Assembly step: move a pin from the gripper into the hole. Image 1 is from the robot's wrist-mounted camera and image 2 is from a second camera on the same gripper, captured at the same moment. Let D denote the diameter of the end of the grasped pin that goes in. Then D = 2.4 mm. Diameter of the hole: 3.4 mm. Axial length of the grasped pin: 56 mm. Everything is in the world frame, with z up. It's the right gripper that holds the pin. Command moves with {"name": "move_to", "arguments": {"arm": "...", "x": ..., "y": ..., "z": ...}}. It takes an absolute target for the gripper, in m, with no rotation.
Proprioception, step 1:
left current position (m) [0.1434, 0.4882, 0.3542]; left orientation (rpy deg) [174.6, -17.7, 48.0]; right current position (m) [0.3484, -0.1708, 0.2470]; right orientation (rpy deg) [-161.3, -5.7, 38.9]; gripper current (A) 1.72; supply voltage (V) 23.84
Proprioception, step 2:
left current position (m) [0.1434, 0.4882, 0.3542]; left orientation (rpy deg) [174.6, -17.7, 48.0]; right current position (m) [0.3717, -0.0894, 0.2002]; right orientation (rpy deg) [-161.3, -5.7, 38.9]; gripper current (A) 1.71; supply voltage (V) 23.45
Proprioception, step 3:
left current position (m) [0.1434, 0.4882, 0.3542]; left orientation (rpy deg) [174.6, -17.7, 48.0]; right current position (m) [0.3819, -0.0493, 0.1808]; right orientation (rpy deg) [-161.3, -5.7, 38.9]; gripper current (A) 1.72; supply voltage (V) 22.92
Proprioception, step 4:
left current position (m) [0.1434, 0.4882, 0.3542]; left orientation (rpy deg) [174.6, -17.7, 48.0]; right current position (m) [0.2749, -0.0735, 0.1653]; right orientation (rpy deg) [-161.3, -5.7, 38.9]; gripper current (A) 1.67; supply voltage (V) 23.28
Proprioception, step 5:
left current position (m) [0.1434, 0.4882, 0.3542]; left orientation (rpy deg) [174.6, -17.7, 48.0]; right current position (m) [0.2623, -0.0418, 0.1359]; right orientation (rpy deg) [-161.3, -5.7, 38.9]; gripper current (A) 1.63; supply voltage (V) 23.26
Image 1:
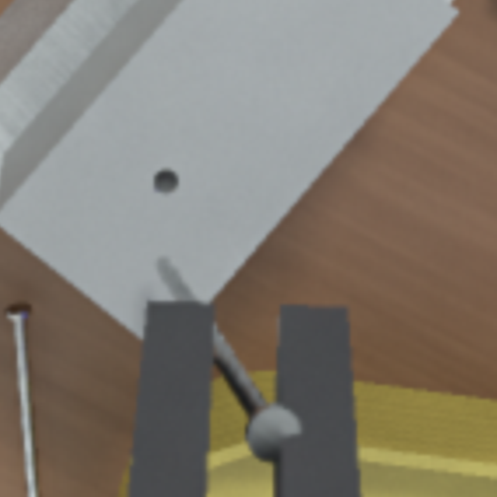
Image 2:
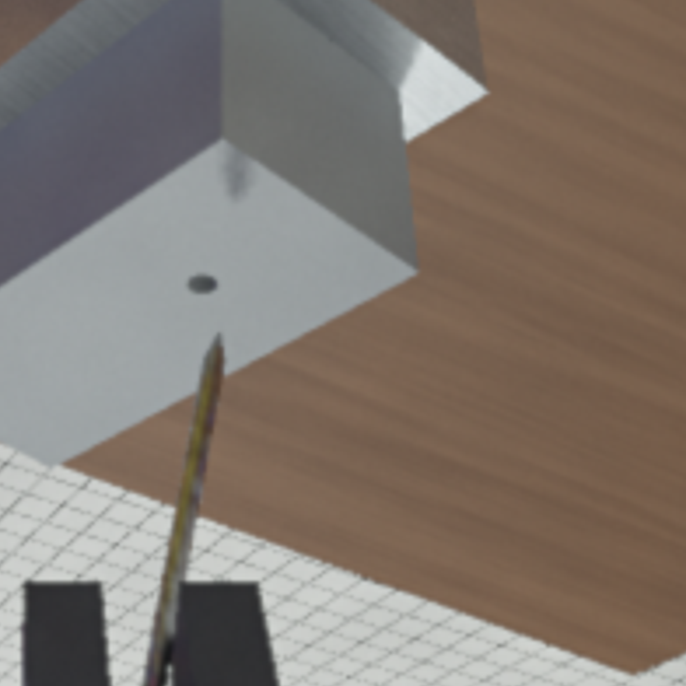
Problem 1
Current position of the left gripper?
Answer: [0.1434, 0.4882, 0.3542]
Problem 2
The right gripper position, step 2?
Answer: [0.3717, -0.0894, 0.2002]
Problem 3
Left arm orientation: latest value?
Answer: [174.6, -17.7, 48.0]
